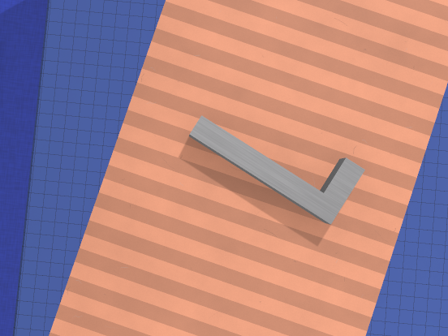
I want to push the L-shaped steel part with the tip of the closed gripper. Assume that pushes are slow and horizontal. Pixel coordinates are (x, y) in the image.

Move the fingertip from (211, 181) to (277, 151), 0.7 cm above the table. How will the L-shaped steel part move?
It slides, and turns clockwise by about 25° (seen from above).
